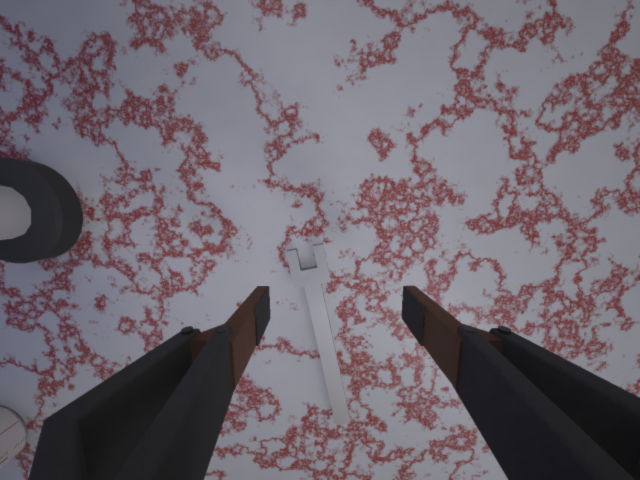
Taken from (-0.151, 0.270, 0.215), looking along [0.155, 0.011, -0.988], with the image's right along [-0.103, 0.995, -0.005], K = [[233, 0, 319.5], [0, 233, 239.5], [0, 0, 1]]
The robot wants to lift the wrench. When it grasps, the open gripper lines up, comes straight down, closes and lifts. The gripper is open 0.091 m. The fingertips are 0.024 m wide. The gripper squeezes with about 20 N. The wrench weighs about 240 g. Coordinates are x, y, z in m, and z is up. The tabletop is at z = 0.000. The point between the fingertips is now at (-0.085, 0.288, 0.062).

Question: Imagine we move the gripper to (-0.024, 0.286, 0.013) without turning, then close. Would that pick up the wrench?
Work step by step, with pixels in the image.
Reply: Open fingertips: (274, 340) and (371, 340)
Their height above the table: 0.013 m
Way in: clear.
Between the pads: nothing. They close 0.003 m short of it.
Answer: No
